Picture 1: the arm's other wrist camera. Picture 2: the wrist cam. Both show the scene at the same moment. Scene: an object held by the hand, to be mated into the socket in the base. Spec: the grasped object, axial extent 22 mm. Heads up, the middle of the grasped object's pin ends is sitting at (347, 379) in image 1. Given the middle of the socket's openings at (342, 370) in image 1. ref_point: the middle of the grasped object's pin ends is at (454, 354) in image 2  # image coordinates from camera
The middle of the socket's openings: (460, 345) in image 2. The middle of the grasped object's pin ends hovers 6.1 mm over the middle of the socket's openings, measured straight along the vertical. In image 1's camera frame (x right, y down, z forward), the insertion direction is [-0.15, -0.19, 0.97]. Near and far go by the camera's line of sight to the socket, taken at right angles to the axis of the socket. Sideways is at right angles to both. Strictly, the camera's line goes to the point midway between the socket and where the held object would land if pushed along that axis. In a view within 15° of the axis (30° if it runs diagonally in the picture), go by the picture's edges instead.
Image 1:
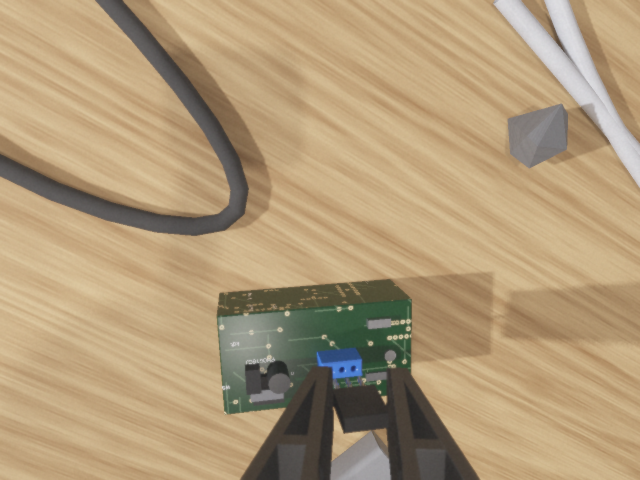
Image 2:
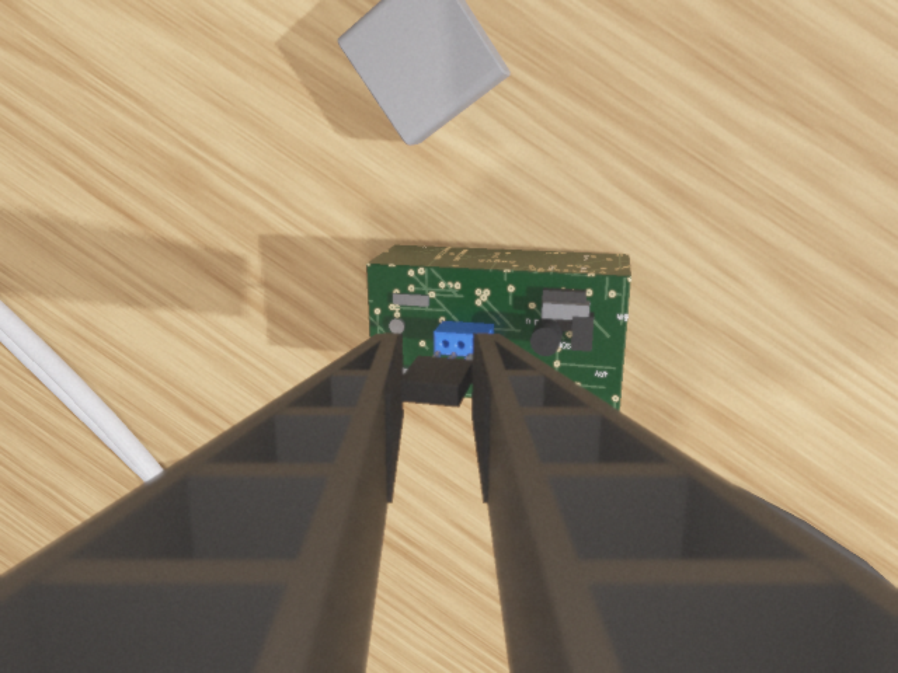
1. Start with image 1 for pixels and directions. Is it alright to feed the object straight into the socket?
Yes. It's lined up and straight, so push it straight in.
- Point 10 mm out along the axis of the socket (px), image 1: (350, 386)
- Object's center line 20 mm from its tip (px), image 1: (365, 419)
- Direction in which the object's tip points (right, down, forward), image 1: [-0.15, -0.19, 0.97]
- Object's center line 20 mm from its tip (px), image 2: (430, 391)
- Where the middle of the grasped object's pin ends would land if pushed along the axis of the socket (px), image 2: (460, 345)
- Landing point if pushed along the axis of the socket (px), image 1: (342, 370)
